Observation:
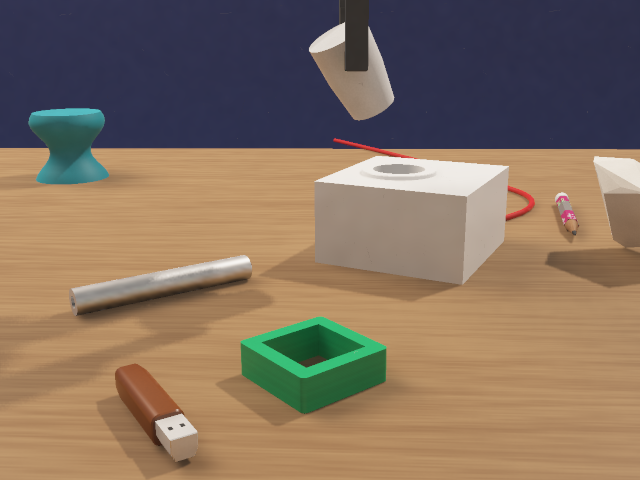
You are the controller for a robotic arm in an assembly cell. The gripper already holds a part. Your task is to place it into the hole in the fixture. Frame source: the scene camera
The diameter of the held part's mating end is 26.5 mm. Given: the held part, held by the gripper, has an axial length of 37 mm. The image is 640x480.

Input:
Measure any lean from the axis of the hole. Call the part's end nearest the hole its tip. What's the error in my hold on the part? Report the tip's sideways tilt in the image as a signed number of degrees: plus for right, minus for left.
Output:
25°
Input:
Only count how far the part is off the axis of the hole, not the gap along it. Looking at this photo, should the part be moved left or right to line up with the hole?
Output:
It should be moved right.
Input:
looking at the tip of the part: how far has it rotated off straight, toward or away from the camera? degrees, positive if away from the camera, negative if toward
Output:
+18°
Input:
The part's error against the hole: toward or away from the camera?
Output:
Toward
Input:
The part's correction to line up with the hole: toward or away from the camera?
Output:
Away
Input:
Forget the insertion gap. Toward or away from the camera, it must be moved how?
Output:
Away from the camera
